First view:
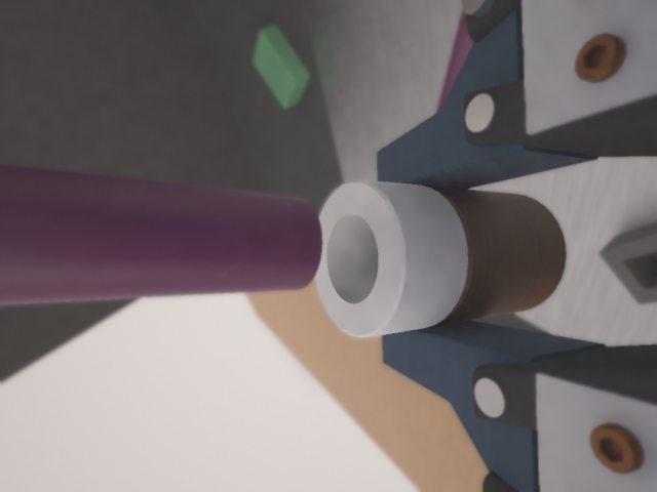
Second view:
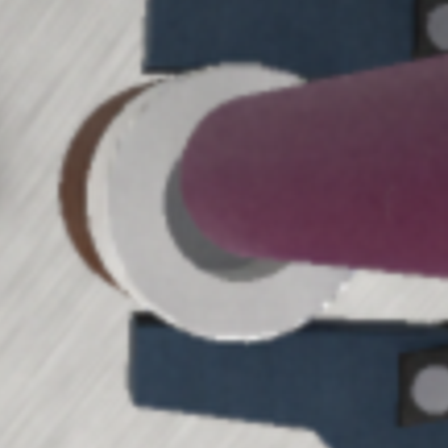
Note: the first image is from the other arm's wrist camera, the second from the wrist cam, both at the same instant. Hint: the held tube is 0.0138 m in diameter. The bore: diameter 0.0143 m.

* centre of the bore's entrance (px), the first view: (350, 258)
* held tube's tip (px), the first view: (295, 243)
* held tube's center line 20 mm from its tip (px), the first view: (152, 239)
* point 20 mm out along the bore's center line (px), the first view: (226, 263)
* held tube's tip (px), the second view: (259, 175)
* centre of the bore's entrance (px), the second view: (242, 202)
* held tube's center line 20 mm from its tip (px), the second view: (342, 172)
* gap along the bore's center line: 9.3 mm
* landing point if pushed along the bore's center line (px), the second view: (236, 174)
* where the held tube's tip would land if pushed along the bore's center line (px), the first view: (347, 243)
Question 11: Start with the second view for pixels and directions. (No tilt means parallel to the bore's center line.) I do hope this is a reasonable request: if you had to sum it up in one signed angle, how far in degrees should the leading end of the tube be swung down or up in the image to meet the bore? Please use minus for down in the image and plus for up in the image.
+2°
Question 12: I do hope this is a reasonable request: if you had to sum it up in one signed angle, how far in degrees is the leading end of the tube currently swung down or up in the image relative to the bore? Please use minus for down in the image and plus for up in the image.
-2°
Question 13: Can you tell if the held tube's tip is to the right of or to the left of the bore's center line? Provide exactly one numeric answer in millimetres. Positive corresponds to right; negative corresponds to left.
-0.6
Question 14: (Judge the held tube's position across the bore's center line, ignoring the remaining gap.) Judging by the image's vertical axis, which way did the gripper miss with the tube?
Up
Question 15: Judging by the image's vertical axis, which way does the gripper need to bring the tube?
Down
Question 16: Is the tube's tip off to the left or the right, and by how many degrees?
The left, 5°
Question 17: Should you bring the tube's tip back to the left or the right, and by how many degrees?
The right, 5°
